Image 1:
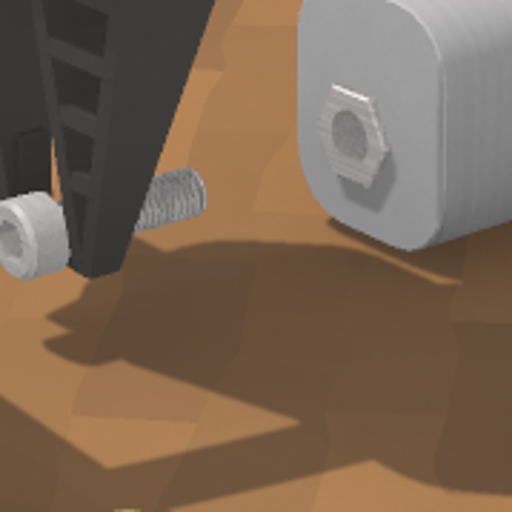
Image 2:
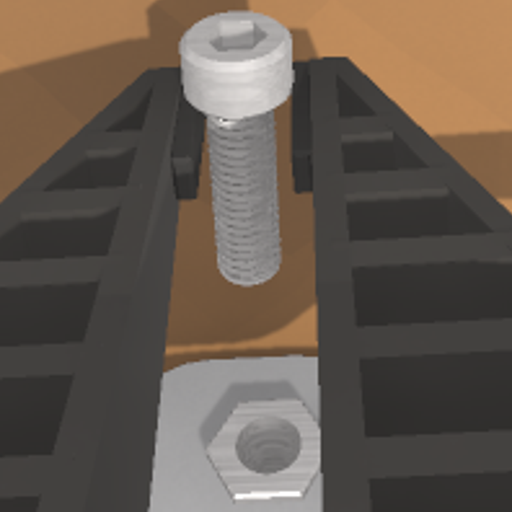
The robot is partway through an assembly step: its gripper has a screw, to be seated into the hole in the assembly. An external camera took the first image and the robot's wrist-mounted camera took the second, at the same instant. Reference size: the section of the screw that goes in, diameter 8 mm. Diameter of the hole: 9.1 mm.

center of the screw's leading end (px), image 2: (249, 264)
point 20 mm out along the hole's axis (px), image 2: (257, 339)
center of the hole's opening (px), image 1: (349, 137)
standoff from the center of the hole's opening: 31.7 mm
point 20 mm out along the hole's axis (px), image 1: (252, 165)
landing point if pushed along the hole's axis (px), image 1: (349, 145)
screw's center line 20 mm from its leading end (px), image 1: (85, 221)
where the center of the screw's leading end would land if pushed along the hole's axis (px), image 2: (267, 436)
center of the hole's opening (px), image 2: (268, 444)
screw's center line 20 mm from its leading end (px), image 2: (241, 133)
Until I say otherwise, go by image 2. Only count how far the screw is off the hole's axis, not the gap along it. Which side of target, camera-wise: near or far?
Far.
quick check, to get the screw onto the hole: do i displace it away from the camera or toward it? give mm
toward the camera, 1.3 mm
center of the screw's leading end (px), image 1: (193, 191)
